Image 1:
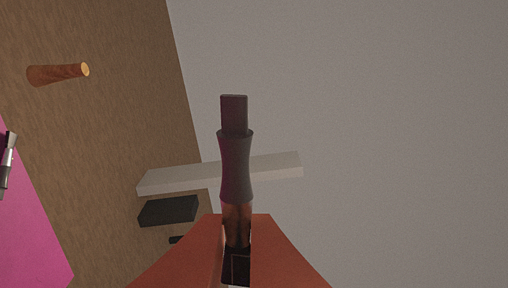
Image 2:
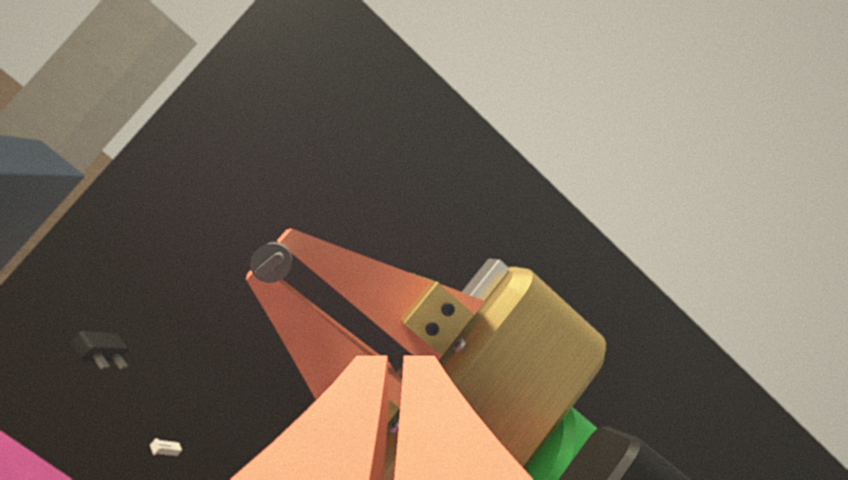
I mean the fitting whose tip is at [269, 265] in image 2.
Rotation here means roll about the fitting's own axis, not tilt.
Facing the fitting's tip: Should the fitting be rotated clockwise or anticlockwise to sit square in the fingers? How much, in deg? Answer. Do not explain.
anticlockwise, 10°
